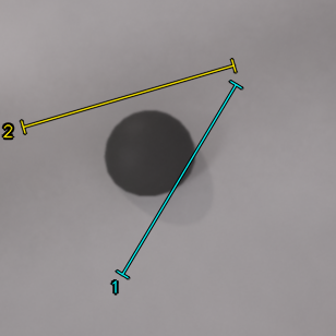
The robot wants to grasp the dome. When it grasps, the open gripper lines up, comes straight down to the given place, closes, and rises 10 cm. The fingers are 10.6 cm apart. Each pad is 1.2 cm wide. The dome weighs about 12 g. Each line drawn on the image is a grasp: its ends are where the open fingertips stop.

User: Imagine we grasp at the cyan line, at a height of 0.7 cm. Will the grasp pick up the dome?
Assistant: No.
